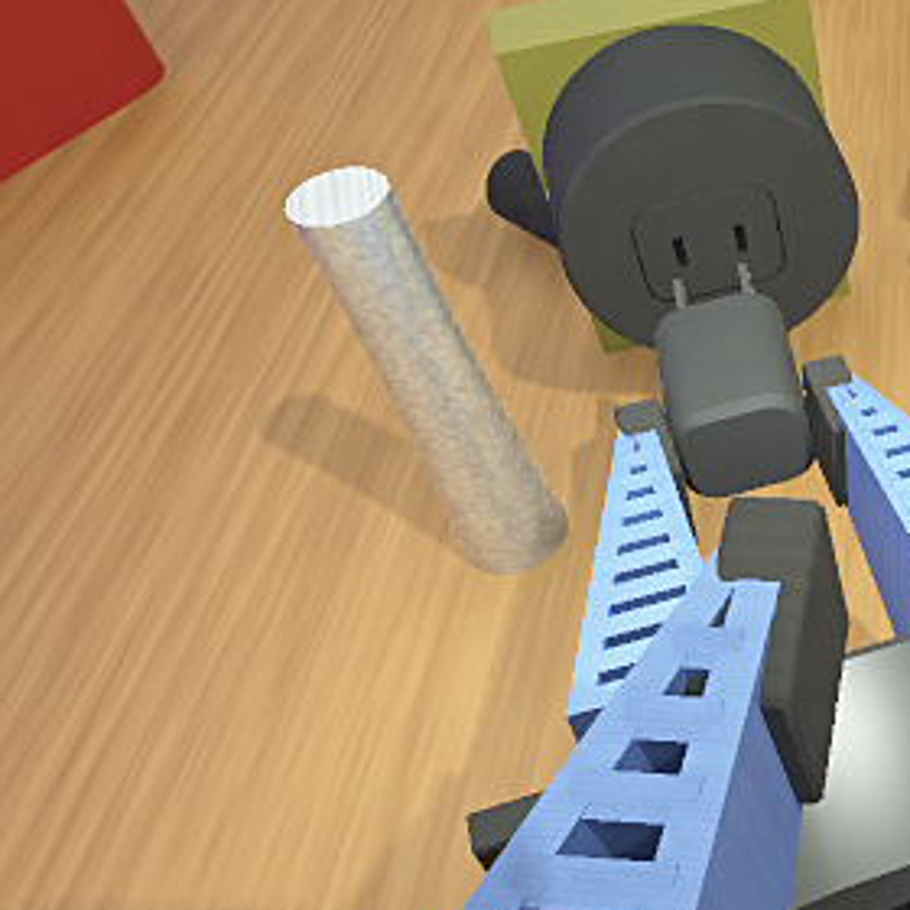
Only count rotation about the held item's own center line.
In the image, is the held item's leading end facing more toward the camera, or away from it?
away
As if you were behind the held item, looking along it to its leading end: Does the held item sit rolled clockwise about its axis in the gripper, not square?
no
